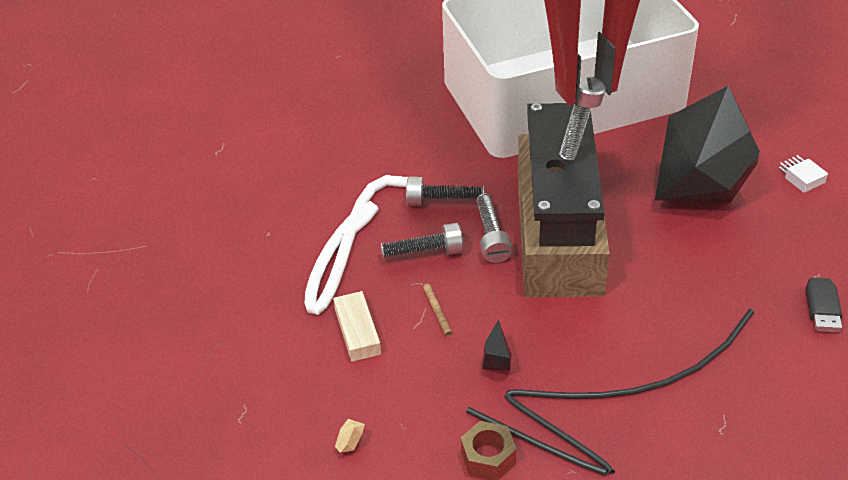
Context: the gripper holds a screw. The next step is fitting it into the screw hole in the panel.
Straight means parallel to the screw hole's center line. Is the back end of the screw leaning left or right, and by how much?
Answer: Right, 11°

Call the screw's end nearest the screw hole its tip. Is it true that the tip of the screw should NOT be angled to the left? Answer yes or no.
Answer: yes

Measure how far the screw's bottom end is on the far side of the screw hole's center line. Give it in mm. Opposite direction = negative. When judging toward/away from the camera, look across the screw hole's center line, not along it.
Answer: 3.7

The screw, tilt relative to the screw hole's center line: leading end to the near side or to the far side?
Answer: near side

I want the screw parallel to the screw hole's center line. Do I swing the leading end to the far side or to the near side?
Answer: far side
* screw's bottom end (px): [567, 155]
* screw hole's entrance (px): [555, 165]
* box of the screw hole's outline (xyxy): [546, 159, 565, 171]
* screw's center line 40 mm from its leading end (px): [585, 98]
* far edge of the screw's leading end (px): [567, 151]
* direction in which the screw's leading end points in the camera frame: [-0.17, 0.76, 0.63]
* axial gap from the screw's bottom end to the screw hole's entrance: 5.0 mm
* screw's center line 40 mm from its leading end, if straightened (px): [571, 100]
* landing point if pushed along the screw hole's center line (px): [567, 162]
